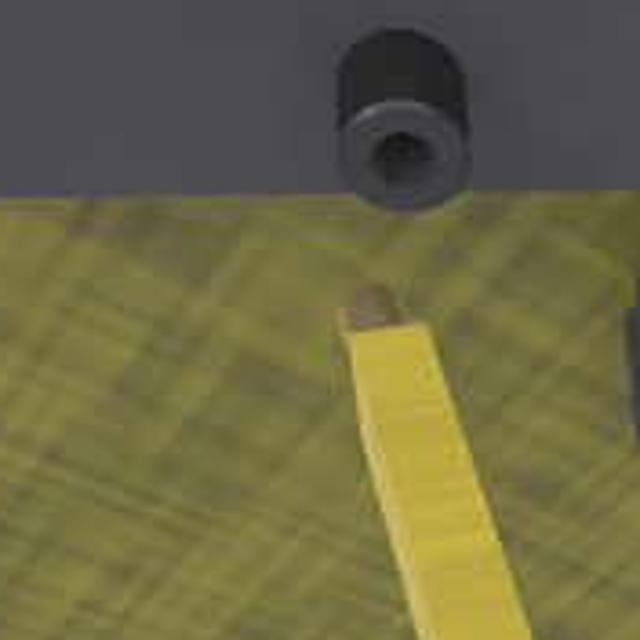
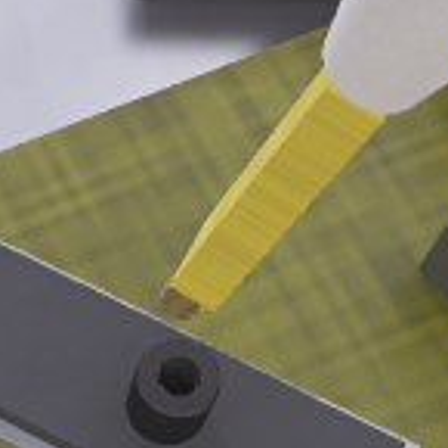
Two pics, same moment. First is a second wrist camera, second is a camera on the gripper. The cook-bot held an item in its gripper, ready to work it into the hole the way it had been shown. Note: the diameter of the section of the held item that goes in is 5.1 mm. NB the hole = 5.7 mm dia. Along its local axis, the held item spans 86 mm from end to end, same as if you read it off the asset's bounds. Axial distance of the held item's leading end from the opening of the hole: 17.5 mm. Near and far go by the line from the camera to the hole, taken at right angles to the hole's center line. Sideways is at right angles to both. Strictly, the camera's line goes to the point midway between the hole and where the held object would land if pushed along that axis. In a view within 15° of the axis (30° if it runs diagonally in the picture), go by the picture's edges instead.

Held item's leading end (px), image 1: [370, 310]
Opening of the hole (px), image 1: [404, 161]
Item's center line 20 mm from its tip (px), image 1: [424, 484]
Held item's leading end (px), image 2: [180, 301]
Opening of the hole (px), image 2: [179, 376]
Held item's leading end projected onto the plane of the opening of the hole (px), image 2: [157, 365]
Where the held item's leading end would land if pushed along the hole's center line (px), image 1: [367, 162]

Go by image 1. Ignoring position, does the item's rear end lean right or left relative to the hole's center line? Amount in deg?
Right, 10°

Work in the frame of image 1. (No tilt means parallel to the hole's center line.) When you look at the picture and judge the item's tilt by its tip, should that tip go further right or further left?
The tip should go further right.

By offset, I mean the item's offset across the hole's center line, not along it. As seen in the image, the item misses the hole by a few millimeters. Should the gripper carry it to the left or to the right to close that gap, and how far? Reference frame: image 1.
To the right, 3.1 mm

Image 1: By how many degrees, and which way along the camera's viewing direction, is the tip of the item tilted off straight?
5° away from the camera

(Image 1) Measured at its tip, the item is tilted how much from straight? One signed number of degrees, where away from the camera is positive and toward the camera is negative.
+5°
